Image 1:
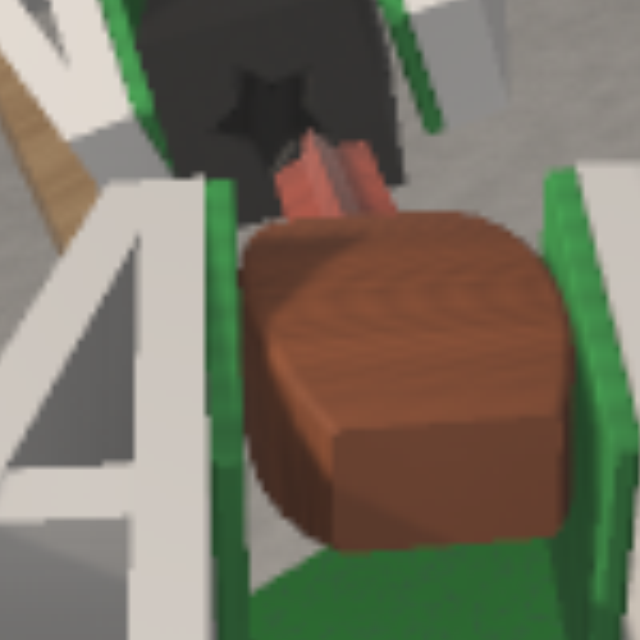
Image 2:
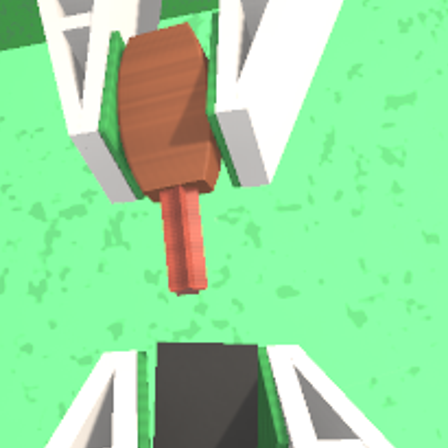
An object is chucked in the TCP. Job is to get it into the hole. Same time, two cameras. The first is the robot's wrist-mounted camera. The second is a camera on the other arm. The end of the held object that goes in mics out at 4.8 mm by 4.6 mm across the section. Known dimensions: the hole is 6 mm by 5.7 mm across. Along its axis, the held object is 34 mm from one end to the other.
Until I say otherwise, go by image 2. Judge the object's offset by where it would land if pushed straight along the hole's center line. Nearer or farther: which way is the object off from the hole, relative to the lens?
Farther
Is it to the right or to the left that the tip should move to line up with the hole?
Right
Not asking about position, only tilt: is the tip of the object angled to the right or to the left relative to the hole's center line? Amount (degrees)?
Right, 7°
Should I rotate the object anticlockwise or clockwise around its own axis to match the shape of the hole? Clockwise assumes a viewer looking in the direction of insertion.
Anticlockwise
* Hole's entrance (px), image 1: [272, 116]
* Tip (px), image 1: [323, 171]
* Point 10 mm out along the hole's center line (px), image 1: [270, 186]
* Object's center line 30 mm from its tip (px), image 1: [428, 435]
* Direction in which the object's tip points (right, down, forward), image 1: [-0.13, -0.33, 0.94]
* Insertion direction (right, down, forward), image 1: [-0.01, -0.37, 0.93]
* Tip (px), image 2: [188, 291]
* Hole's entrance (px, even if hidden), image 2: [207, 350]
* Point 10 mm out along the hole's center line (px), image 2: [208, 269]
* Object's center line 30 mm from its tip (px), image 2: [165, 67]
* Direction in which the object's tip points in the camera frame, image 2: [0.09, 0.98, -0.17]
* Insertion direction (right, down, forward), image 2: [-0.03, 0.98, -0.17]
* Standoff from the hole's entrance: 7.4 mm
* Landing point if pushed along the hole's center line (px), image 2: [187, 351]
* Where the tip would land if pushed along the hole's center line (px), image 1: [322, 120]
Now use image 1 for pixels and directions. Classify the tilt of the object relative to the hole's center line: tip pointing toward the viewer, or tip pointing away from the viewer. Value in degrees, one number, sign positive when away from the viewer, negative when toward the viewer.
+2
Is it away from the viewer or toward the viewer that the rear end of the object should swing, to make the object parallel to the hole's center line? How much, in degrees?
Away, 2°
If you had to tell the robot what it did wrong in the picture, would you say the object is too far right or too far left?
I'd say it's too far right.
